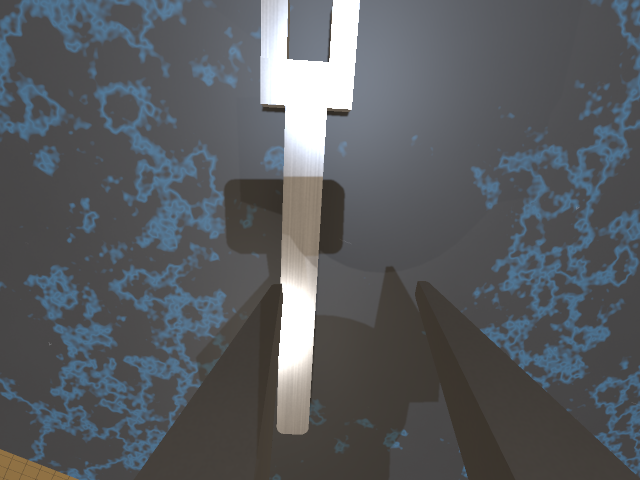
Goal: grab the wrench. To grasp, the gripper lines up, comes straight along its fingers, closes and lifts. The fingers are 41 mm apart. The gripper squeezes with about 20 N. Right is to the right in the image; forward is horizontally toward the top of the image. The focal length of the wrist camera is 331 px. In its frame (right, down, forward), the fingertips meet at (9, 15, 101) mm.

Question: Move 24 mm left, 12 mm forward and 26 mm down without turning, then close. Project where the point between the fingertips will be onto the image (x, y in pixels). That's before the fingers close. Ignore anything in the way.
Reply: (278, 231)

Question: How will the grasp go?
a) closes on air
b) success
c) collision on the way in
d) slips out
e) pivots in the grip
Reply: b
